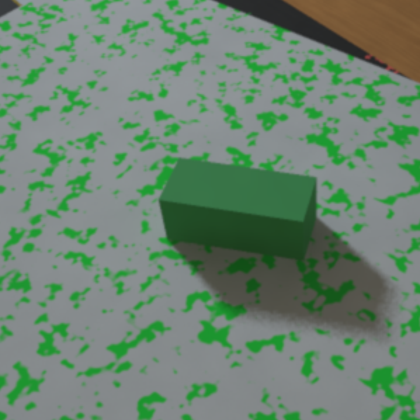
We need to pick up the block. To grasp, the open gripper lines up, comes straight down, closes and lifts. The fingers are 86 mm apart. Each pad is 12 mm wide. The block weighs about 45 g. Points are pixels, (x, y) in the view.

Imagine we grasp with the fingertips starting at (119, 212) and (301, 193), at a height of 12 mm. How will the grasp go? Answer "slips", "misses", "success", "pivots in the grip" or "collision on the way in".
collision on the way in
